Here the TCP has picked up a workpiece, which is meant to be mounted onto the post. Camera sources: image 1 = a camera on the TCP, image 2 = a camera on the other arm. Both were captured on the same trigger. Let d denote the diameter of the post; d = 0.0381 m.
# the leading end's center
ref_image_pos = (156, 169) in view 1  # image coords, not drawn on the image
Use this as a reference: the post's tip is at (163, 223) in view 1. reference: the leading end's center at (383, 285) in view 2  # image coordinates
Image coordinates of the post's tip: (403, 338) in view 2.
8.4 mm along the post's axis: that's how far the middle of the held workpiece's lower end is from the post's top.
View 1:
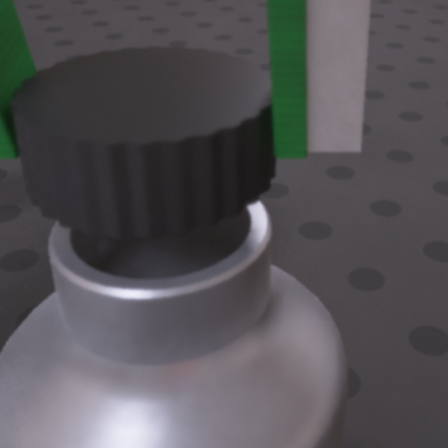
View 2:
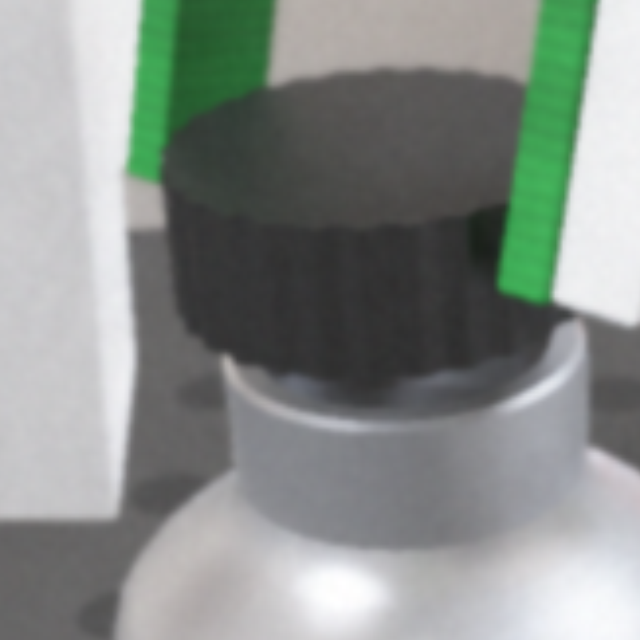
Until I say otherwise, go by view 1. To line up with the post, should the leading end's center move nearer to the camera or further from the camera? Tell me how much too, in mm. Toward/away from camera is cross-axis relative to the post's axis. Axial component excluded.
4.7 mm nearer
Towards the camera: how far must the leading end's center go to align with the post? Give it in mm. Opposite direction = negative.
4.7
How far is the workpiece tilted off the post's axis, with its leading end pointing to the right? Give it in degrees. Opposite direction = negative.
0
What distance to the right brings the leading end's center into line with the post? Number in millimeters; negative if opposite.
0.4
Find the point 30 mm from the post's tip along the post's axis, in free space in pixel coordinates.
(149, 61)
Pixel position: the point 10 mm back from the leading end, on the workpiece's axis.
(151, 117)
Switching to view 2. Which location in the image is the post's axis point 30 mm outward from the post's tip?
(385, 64)
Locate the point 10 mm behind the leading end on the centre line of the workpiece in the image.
(377, 193)
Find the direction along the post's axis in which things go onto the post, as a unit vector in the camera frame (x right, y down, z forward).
[0.07, 0.86, 0.51]
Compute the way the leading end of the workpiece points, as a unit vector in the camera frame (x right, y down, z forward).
[0.07, 0.86, 0.51]
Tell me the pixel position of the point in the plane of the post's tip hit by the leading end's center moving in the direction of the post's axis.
(388, 358)
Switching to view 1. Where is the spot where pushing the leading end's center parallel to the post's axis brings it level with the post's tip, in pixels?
(159, 209)
